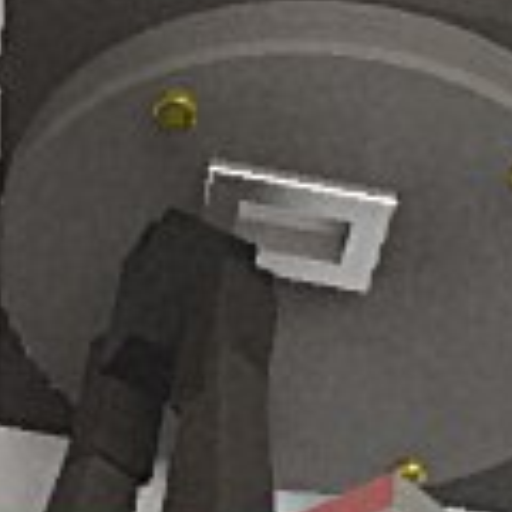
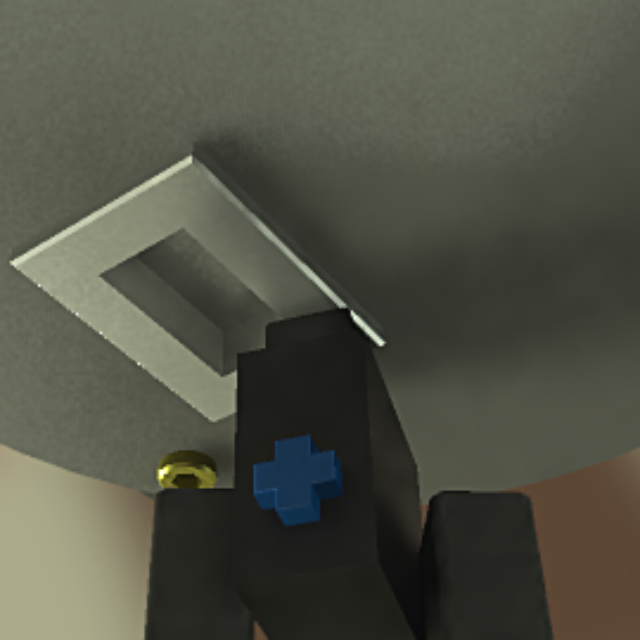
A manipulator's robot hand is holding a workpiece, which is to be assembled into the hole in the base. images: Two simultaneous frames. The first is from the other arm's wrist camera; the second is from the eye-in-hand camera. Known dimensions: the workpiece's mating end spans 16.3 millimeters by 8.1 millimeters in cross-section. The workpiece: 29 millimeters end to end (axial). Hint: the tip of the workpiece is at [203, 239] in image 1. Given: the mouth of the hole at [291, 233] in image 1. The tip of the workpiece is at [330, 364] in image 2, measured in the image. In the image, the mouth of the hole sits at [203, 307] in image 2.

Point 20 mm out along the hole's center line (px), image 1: [277, 328]
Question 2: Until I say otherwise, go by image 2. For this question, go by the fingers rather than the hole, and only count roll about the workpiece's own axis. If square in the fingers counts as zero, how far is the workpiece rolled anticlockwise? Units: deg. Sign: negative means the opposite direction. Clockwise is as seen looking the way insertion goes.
18
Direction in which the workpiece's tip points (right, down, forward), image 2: [0.01, -0.75, 0.66]
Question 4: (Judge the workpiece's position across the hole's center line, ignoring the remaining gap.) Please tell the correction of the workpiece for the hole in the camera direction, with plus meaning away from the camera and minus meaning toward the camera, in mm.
-8.1 mm
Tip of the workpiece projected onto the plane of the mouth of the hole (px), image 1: [203, 239]
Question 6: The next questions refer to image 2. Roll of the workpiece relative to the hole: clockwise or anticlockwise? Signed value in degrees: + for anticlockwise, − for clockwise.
-19
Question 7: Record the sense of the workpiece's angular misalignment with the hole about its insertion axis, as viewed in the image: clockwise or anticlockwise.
clockwise
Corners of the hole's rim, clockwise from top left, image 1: [240, 200], [353, 221], [340, 264], [231, 244]
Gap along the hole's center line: 0.1 mm
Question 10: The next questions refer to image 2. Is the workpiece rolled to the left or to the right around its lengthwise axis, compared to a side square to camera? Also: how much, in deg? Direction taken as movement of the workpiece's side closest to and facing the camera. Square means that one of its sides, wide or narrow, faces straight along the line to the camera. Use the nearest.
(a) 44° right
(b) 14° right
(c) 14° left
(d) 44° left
c
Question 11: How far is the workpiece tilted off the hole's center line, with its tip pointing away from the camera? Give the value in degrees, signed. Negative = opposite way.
0
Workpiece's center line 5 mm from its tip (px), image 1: [199, 262]
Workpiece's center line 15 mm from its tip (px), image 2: [335, 493]
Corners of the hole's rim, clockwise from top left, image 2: [98, 275], [182, 227], [303, 338], [222, 377]
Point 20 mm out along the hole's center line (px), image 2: [194, 486]
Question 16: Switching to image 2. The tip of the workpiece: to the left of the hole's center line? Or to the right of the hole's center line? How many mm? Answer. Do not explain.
12.1 mm right
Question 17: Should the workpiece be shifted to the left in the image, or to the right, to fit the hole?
It should be shifted to the left.
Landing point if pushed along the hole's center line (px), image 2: [330, 363]
